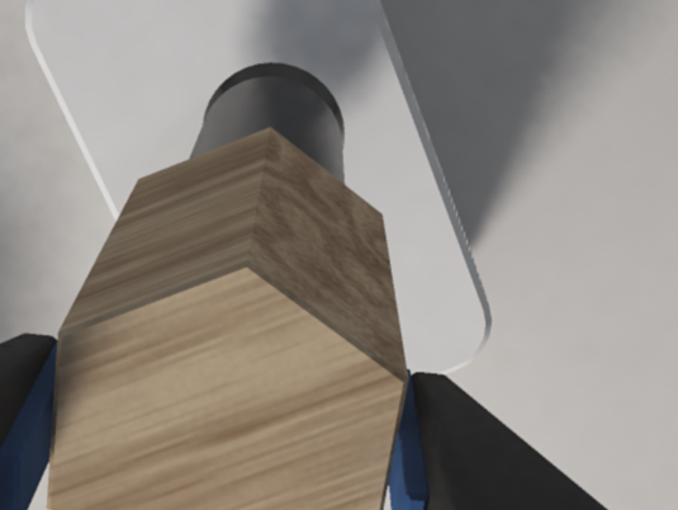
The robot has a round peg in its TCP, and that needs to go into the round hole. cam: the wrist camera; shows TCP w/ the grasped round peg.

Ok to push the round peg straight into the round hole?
Yes. It's lined up and straight, so slide it straight in.
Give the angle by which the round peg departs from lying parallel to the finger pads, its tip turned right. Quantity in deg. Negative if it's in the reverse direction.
-0.3
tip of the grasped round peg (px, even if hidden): [271, 146]
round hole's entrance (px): [273, 134]
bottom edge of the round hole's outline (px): [275, 204]
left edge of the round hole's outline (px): [202, 135]
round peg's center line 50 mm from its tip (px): [259, 222]
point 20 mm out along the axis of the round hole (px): [269, 159]
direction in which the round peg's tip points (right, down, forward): [-0.02, -0.40, 0.92]
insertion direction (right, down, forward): [-0.02, -0.39, 0.92]
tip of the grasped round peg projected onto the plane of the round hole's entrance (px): [273, 135]
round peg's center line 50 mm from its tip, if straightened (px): [257, 222]
